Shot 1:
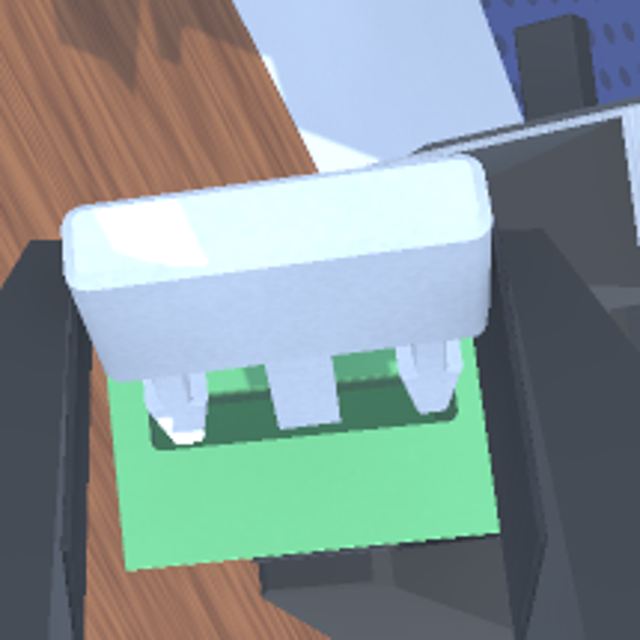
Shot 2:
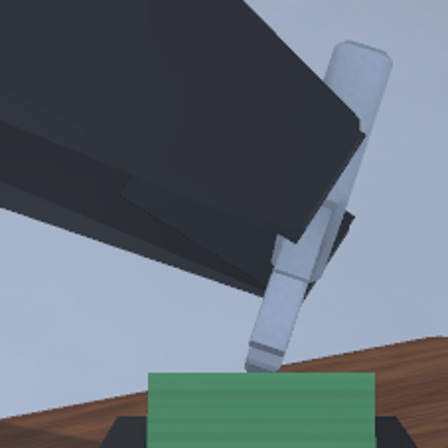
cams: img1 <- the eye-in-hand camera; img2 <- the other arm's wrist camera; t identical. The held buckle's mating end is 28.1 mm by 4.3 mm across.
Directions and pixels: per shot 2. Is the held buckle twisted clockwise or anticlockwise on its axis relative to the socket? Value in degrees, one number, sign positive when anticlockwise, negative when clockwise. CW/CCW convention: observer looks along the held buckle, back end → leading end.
0

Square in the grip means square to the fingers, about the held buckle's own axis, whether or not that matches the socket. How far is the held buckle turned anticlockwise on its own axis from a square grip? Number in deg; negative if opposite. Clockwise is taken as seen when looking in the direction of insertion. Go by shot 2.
4

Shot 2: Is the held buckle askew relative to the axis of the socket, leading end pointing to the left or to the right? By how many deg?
18° left

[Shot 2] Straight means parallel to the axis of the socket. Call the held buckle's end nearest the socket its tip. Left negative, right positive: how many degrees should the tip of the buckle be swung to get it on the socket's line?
18°

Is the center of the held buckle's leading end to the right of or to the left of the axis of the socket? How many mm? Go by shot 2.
0.1 mm right

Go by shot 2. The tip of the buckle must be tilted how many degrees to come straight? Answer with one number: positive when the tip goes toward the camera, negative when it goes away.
-6°

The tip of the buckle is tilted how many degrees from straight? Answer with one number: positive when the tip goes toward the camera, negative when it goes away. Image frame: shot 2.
+6°

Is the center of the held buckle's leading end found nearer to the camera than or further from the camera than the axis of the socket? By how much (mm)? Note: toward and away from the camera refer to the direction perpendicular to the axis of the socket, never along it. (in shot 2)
0.3 mm nearer
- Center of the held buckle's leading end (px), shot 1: [307, 405]
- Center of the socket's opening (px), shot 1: [302, 409]
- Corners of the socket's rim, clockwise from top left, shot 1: [146, 398], [452, 366], [459, 420], [151, 452]
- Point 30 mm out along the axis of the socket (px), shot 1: [320, 383]
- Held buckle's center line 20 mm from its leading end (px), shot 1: [291, 315]
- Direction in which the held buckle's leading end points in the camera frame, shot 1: [0.13, 0.43, 0.90]
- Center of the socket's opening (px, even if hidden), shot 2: [259, 397]
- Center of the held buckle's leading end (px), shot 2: [260, 371]
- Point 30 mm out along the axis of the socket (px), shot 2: [258, 163]
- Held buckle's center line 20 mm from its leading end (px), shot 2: [308, 227]
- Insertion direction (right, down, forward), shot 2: [0.00, 1.00, -0.08]
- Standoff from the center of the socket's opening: 3.1 mm
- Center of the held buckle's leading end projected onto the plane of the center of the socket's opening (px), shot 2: [260, 396]
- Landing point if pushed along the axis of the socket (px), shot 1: [306, 408]
